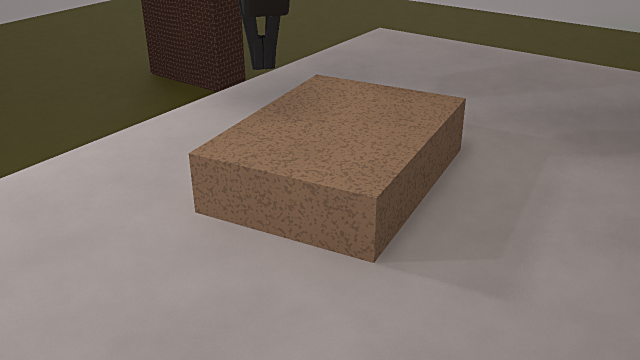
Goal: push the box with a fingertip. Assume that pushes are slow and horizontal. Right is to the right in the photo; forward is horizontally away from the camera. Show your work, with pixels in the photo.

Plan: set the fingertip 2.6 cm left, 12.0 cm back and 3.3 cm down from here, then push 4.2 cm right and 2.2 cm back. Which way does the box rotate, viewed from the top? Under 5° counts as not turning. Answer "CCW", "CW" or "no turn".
Center of mass: (339, 151)
Path: (219, 155) to (271, 167)
Looking along the push, its line passes 3.7 cm right of the center of mass.
Pushing on the right turns it counterclockwise.
Answer: CCW
